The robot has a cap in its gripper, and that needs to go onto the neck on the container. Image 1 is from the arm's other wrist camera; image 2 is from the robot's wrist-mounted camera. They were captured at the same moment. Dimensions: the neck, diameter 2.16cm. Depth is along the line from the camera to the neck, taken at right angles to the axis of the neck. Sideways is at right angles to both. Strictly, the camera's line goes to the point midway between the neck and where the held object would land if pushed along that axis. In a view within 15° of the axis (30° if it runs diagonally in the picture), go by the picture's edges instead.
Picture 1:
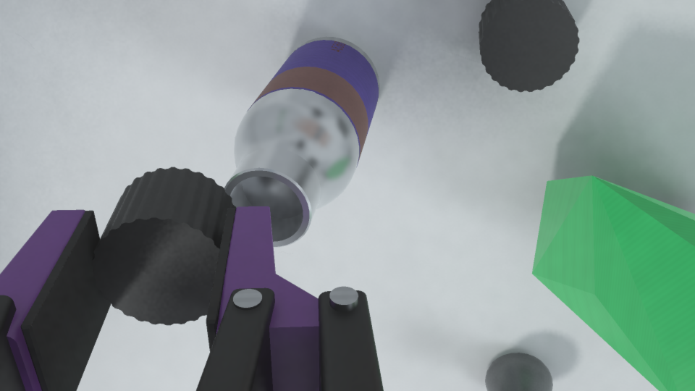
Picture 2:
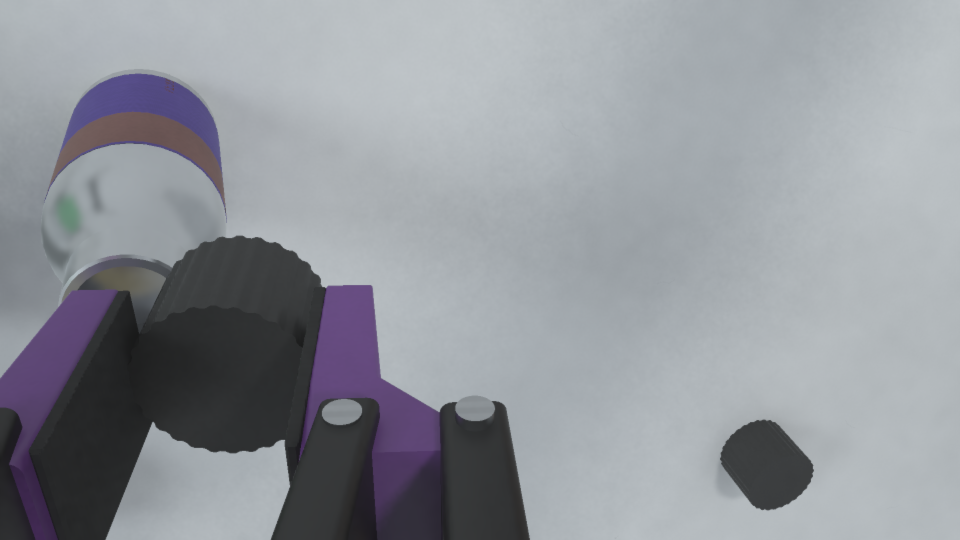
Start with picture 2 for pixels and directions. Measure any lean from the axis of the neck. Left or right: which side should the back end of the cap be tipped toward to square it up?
Right
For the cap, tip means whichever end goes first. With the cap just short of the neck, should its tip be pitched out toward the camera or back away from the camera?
Back away from the camera
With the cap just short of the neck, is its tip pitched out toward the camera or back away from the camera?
Out toward the camera
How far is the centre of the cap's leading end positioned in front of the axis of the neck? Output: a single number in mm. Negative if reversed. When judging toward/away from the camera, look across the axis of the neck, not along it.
4.0
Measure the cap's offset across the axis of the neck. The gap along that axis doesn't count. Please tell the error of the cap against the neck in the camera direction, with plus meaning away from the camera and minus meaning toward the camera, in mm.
-4.0 mm
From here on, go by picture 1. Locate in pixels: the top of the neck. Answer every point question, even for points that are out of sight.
[265, 210]
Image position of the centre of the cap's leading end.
[178, 219]
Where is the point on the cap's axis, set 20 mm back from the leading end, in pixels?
[162, 272]
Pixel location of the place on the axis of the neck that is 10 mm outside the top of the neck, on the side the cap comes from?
[253, 233]
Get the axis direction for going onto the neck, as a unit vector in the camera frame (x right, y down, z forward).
[0.16, -0.50, 0.85]
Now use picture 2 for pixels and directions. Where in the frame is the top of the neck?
[129, 312]
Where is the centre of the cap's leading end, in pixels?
[247, 307]
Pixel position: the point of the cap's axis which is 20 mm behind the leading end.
[224, 381]
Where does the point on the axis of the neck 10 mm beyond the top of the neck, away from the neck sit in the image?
[125, 346]
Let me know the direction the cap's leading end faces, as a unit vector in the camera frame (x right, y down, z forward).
[-0.06, -0.51, 0.86]
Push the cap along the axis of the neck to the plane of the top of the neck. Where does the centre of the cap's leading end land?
[245, 290]
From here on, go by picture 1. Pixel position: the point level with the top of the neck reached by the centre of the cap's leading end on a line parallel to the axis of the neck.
[187, 206]
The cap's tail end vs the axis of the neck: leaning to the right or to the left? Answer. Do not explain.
right
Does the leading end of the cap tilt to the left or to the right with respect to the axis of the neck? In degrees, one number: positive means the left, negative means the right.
11
